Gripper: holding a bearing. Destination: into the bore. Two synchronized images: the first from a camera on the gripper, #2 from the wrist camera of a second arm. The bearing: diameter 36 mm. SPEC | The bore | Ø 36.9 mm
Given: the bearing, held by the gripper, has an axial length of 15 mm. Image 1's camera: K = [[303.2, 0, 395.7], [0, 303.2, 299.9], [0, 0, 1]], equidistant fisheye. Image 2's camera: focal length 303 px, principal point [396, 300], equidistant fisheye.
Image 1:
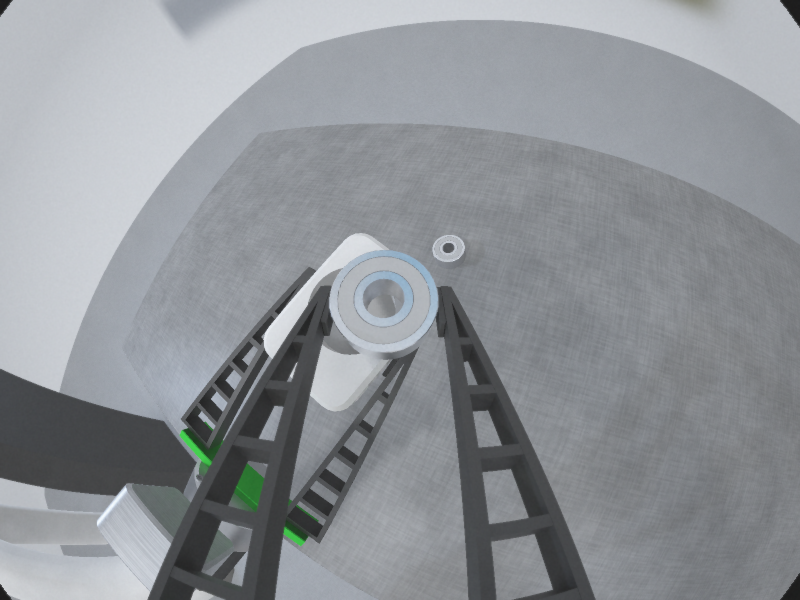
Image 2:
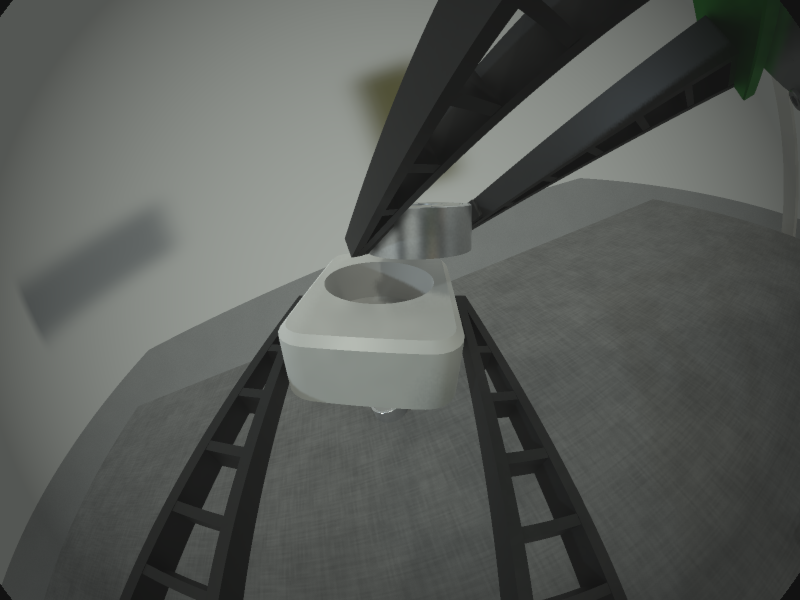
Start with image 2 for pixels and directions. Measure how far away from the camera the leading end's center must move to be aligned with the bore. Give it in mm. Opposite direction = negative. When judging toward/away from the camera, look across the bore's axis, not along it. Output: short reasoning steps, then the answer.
Image 2: leading end at [419, 247], bore at [379, 279]
Image 1: leading end at [385, 311], bore at [350, 309]
Let g be the gap along the axis, d the offset away from image 2's camera, and s the offset to the right in image 2
s ≈ 13.5 mm
In image 2 it looks 10.8 mm out along the axis: 0.93 g + 0.37 d - 0.03 s = 10.8
In image 1 it looks 9.5 mm across the axis (right is positive): 0.97 d + 0.23 s = 9.5
Solving: g = 9.4 mm, d = 6.6 mm
So: -6.6
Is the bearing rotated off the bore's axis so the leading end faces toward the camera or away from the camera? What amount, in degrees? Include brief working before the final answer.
If it were straight, the bearing would be seen about 74° from end-on
It's seen about 79° from end-on
Its back end leans 79 - 74 = 5° away from the camera, so its leading end points toward the camera
So: 5° toward
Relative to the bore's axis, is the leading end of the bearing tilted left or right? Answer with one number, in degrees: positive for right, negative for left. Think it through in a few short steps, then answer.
Leading end at [419, 247]
10 mm back along its center line: [418, 219]
If it were straight, that would be at [420, 219]
The difference has a component of 1.9 px left
At about 2.96 px/mm, that's 1.9 / 2.96 = 0.6 mm
Its back end leans asin(0.6 / 10) = 3° that way, so its leading end points right
So: 3
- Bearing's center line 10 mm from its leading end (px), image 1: [384, 303]
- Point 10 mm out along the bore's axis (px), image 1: [346, 304]
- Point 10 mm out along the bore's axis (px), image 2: [378, 250]
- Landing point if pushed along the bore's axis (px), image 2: [418, 273]
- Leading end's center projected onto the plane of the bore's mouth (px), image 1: [386, 316]
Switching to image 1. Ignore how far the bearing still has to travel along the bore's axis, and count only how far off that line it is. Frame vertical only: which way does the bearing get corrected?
Toward the top
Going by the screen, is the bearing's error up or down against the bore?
The error is down on the screen.
